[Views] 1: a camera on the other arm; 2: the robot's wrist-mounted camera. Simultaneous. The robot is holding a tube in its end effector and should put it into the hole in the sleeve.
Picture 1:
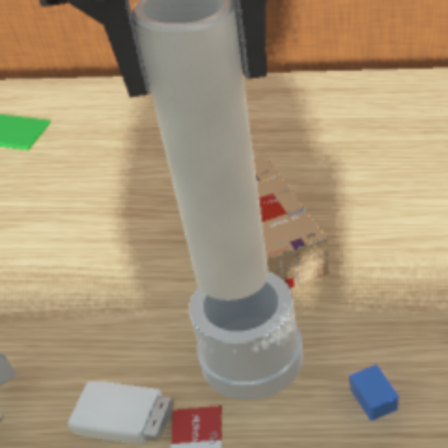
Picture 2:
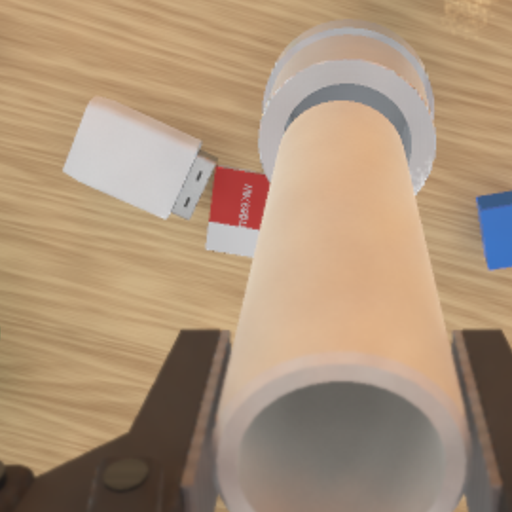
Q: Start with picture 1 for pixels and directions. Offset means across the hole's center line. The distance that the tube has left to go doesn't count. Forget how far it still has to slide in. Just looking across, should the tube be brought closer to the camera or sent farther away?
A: closer
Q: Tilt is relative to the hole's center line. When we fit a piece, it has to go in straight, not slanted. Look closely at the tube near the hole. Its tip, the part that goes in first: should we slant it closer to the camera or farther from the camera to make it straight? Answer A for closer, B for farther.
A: B
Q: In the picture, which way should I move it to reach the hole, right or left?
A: right
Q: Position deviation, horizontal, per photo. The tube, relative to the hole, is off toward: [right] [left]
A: Left
